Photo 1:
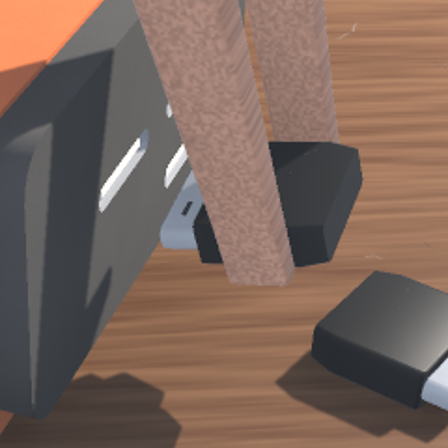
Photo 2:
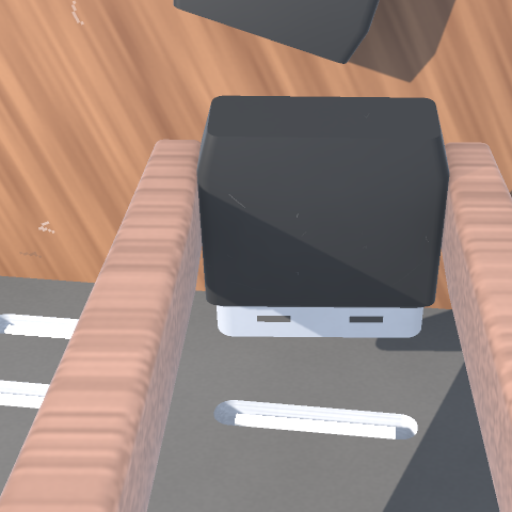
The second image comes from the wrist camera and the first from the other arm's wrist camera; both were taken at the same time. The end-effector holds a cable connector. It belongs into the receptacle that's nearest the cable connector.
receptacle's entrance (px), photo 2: [315, 419]
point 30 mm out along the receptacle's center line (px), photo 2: [319, 238]
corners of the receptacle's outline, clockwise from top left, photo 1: [148, 124], [147, 148], [99, 216], [99, 191]

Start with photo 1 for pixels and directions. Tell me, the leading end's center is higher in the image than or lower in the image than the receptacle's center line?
lower
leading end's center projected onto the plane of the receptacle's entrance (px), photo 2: [317, 400]
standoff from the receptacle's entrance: 13.5 mm

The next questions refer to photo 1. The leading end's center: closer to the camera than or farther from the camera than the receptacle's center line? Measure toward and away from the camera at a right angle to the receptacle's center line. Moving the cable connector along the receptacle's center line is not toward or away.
farther

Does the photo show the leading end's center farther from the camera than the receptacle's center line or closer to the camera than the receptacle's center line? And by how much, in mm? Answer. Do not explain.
farther, 2.7 mm
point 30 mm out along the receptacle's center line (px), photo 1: [257, 197]
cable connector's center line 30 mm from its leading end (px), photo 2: [323, 157]
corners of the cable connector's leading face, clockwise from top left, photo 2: [220, 310], [418, 312], [422, 339], [217, 337]

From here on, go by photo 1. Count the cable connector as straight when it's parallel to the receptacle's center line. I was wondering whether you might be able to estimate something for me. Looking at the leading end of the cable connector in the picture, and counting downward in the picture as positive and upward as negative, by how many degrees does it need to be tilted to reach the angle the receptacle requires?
-9.8°

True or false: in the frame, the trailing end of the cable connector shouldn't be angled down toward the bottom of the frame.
False

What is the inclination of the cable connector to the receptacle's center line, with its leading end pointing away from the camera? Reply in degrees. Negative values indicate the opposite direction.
7.9
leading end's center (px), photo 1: [183, 200]
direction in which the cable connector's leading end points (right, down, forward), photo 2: [-0.02, 0.80, 0.60]
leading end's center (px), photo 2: [319, 324]

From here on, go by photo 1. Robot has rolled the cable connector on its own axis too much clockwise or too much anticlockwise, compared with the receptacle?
anticlockwise
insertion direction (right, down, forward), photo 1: [-0.95, -0.23, 0.21]
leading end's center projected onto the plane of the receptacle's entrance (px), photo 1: [124, 187]
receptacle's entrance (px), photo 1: [124, 169]
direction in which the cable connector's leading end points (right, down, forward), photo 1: [-0.93, -0.07, 0.36]
